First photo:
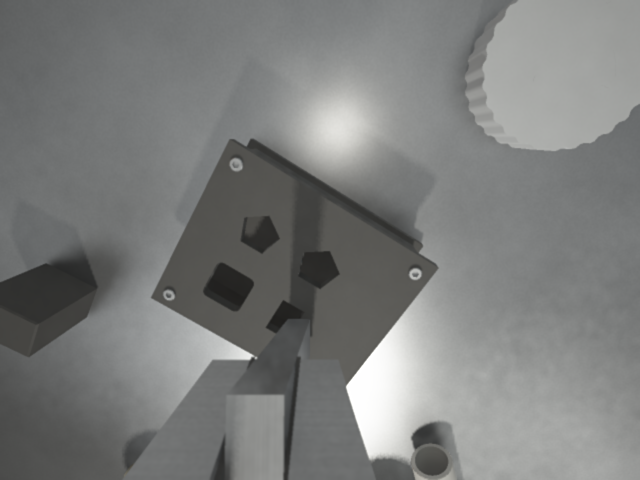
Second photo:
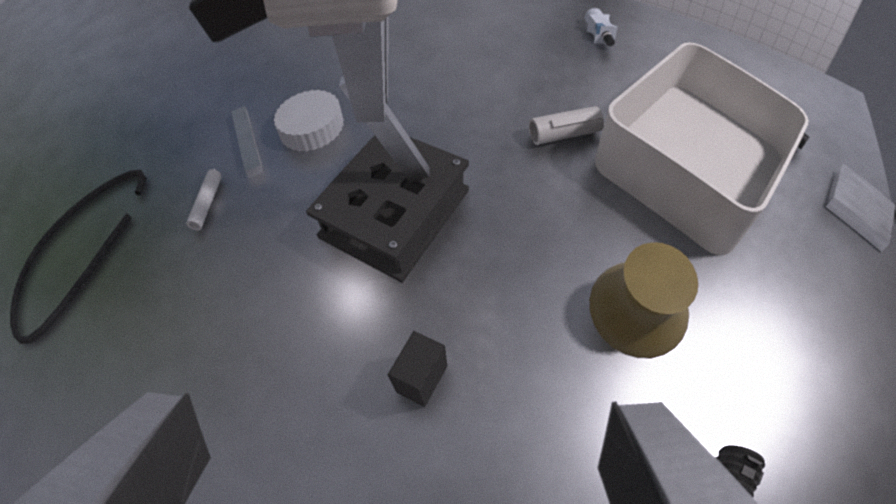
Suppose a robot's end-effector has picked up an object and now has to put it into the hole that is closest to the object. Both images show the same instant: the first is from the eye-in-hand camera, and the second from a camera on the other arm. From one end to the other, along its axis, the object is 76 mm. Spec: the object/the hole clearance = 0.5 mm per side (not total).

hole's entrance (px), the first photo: [284, 320]
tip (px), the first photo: [299, 336]
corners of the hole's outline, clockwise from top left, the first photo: [283, 299], [304, 312], [286, 339], [265, 327]
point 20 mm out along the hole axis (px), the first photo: [272, 354]
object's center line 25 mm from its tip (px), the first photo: [292, 353]
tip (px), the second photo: [419, 175]
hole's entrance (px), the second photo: [411, 185]
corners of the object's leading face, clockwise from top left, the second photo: [410, 173], [429, 167], [429, 176], [410, 183]
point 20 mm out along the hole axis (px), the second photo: [408, 161]
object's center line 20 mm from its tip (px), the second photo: [403, 152]
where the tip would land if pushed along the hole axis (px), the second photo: [420, 178]
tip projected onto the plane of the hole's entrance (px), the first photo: [300, 332]
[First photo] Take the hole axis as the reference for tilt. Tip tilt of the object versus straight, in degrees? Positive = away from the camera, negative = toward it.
+21.9°
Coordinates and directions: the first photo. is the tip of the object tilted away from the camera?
yes
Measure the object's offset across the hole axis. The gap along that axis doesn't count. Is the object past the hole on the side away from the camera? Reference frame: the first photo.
Yes
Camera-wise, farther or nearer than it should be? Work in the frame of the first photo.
Farther
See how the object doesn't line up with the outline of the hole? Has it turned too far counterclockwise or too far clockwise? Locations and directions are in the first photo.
counterclockwise
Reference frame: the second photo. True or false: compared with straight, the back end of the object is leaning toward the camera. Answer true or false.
false
